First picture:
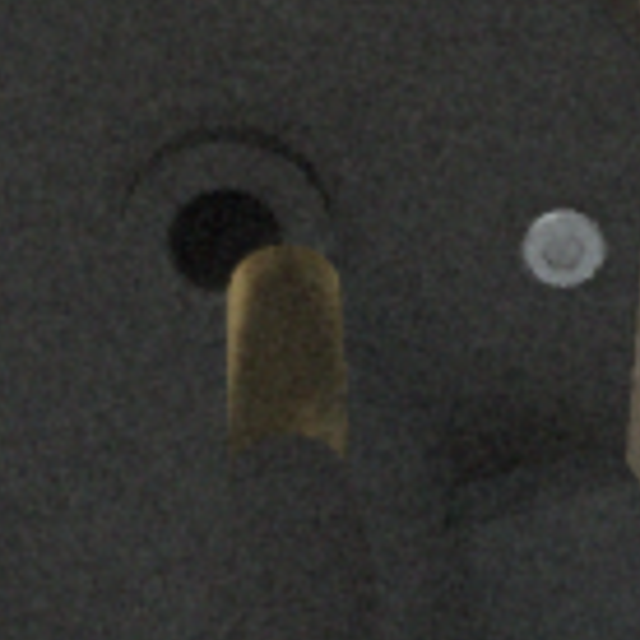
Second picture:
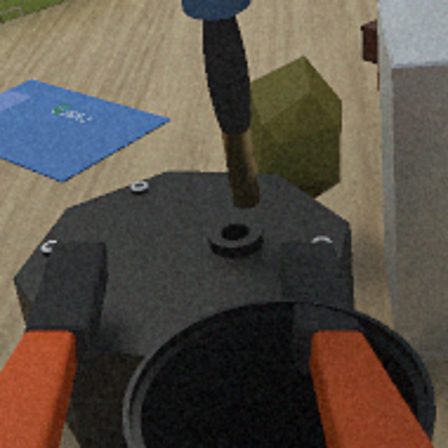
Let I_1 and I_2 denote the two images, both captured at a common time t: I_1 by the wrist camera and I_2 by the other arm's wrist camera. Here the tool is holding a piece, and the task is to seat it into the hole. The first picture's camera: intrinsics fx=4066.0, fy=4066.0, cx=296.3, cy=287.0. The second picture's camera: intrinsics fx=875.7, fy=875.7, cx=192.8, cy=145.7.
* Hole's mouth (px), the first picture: (226, 244)
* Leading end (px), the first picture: (285, 290)
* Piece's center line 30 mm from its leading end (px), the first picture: (291, 588)
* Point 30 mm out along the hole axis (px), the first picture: (217, 441)
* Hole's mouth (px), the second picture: (235, 231)
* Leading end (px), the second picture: (246, 200)
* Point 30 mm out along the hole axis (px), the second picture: (220, 112)
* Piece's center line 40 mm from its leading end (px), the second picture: (222, 44)
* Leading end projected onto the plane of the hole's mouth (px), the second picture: (250, 231)
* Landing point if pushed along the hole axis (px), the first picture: (285, 241)
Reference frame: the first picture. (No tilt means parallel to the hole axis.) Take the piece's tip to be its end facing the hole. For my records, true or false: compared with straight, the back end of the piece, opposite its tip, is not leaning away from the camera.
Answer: False
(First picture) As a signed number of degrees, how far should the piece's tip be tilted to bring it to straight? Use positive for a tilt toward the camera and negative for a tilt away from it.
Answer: -9°
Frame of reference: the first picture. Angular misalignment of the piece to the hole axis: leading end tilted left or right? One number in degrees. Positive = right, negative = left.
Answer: -1
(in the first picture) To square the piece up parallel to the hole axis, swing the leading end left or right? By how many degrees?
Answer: Right, 1°
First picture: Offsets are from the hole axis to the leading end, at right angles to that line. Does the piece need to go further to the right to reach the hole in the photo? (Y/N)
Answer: N
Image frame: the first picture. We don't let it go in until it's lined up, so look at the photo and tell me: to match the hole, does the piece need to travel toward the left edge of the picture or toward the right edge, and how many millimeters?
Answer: Toward the left edge, 3 mm
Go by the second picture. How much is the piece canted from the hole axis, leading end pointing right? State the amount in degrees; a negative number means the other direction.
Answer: 2
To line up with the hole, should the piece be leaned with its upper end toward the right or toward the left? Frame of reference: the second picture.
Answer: Its upper end should be leaned toward the right.
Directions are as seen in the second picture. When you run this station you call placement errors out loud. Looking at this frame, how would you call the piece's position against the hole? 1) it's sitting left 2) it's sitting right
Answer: 2
